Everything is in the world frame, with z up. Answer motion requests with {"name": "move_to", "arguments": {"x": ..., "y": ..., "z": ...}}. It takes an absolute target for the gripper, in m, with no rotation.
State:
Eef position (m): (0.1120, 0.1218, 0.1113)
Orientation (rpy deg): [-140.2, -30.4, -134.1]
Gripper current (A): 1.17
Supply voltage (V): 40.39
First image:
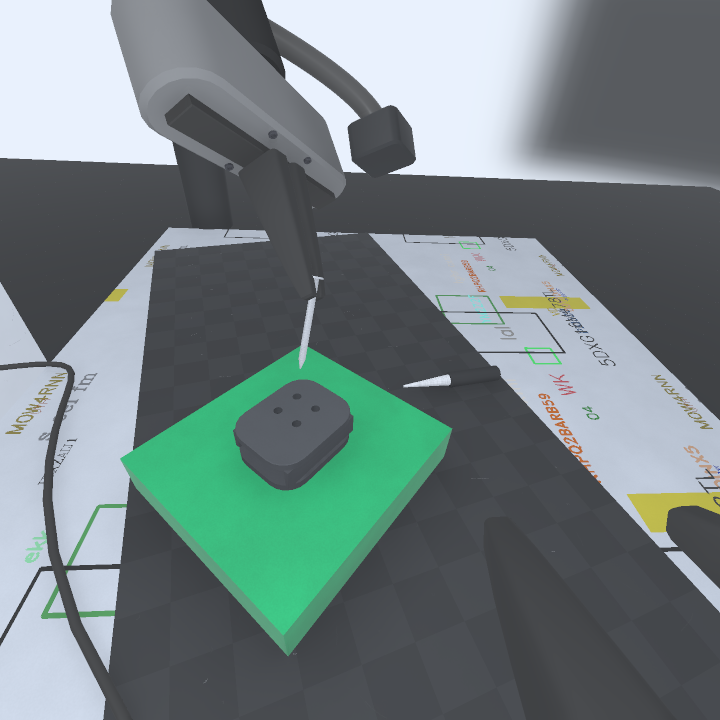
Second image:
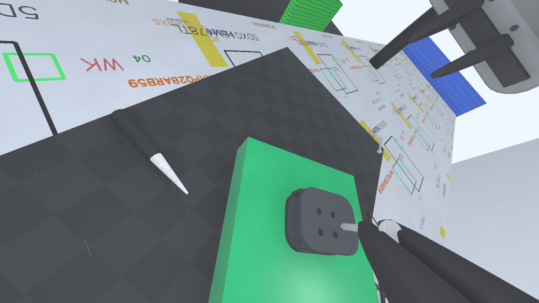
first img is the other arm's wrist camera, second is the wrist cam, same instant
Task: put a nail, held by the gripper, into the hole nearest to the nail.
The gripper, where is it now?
(0.1120, 0.1218, 0.1113)

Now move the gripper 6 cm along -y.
{"name": "move_to", "arguments": {"x": 0.1120, "y": 0.0618, "z": 0.1113}}

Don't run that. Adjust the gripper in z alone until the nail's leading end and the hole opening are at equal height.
{"name": "move_to", "arguments": {"x": 0.1120, "y": 0.1218, "z": 0.0893}}
